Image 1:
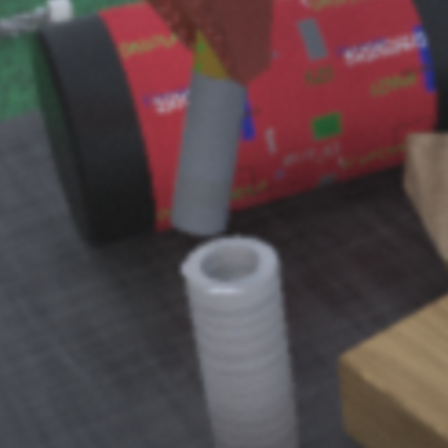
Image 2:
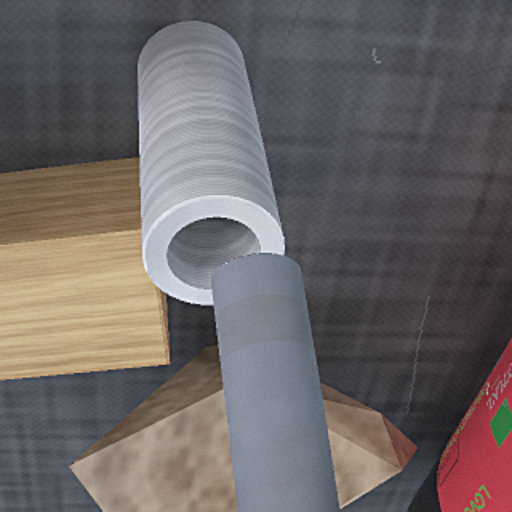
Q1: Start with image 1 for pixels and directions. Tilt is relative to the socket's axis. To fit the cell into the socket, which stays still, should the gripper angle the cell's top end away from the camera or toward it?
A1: Angle the top end 9.9 degrees toward the camera.
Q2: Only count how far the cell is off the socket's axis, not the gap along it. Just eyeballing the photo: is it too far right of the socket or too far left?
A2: It's too far left.
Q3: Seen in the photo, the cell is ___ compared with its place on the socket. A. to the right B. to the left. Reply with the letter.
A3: B
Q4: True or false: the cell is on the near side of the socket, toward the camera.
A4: False
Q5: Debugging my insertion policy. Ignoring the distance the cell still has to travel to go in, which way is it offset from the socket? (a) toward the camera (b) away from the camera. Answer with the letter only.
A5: b
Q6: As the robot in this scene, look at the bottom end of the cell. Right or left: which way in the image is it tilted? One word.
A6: left
